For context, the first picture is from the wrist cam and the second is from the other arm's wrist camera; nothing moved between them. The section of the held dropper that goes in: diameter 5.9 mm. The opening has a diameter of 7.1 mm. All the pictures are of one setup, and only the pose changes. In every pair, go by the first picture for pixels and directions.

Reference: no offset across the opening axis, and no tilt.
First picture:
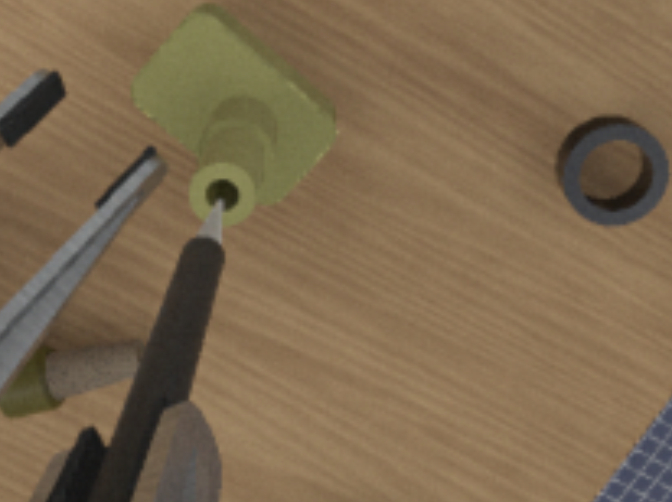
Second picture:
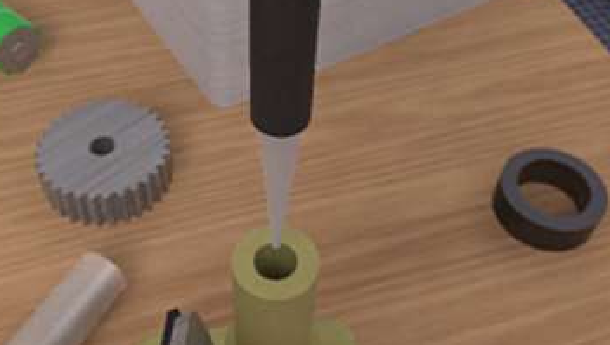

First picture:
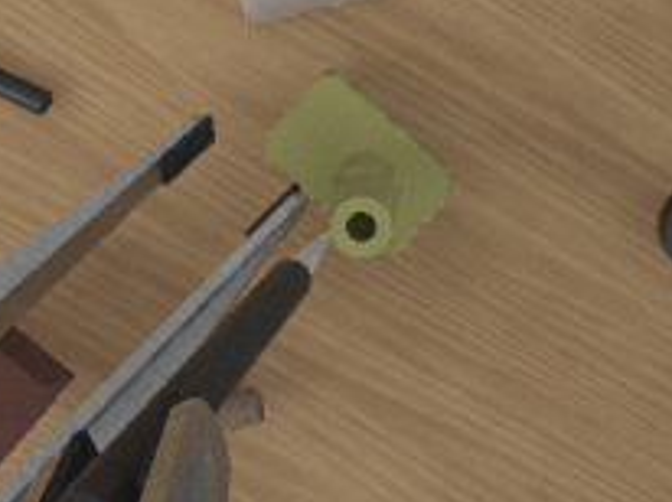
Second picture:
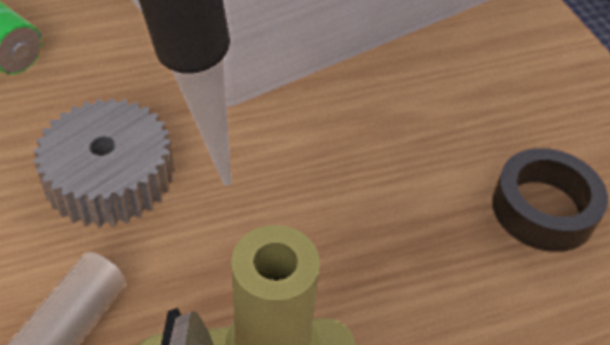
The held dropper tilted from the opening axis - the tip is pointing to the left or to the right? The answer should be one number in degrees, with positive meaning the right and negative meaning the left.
+10
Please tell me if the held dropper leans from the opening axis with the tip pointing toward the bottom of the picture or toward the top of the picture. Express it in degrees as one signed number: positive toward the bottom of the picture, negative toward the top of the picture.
-3
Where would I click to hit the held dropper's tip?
(329, 233)
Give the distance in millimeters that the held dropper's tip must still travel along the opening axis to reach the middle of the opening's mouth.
22.2 mm
